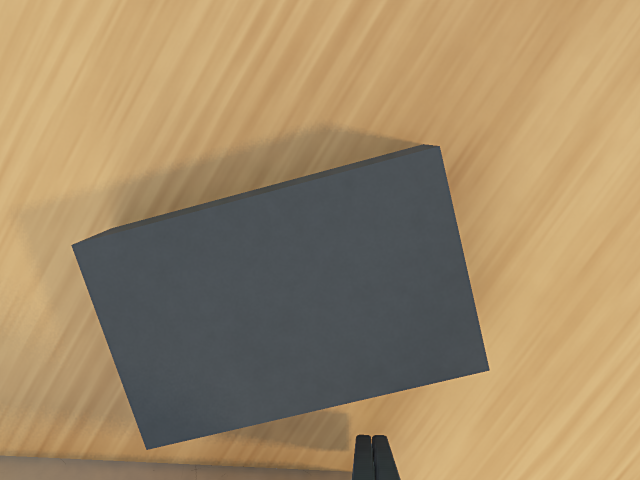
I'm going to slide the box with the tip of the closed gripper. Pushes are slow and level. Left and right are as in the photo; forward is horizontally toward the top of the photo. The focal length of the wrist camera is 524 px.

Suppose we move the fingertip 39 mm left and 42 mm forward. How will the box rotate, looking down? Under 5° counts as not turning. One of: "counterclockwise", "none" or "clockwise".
clockwise

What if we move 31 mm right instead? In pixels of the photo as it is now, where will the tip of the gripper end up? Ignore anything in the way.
(489, 457)
